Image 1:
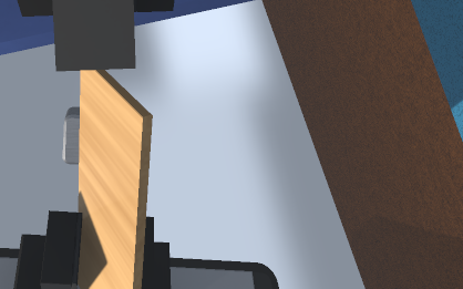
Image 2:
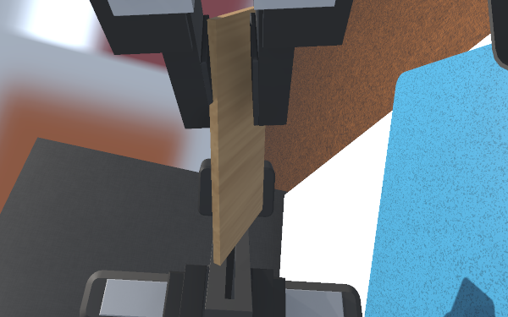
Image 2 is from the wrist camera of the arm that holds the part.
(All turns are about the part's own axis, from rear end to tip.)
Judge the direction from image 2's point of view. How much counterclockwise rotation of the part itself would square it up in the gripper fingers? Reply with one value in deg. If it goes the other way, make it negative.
29
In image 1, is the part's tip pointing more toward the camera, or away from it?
Toward
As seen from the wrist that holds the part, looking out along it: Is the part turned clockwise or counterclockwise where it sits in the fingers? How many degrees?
Clockwise, 29 degrees
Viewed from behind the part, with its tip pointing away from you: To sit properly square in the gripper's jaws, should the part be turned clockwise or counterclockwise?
Counterclockwise
